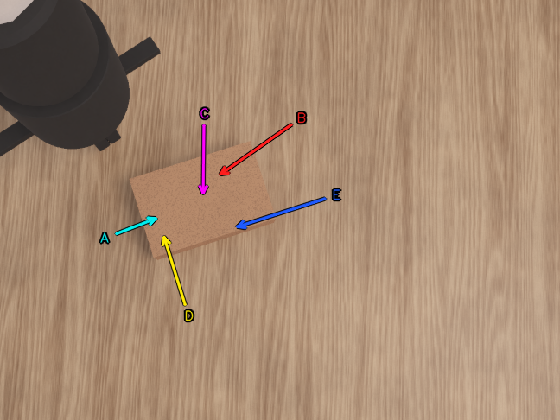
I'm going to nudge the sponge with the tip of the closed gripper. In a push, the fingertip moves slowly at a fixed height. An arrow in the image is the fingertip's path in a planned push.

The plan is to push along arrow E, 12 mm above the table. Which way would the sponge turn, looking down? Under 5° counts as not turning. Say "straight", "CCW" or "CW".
CW
